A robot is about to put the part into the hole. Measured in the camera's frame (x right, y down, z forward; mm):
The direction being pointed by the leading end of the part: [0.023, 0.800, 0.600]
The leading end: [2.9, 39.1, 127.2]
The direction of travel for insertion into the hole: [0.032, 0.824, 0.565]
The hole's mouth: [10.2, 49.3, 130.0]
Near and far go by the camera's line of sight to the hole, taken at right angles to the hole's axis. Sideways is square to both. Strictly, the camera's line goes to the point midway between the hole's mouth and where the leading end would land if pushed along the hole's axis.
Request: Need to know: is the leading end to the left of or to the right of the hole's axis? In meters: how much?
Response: 0.0071 m left

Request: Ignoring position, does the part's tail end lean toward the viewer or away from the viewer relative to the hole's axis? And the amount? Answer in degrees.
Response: 2° toward

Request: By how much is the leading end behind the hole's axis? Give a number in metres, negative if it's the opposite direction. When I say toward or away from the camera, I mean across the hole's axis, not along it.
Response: 0.0033

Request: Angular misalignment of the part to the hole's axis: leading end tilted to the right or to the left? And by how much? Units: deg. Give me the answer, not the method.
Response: 1° left
